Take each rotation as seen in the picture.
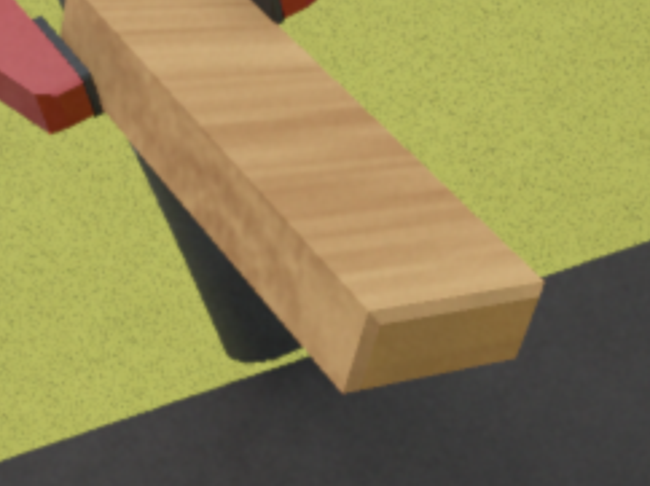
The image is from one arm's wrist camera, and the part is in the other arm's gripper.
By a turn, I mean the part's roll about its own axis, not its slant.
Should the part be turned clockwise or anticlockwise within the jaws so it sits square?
anticlockwise
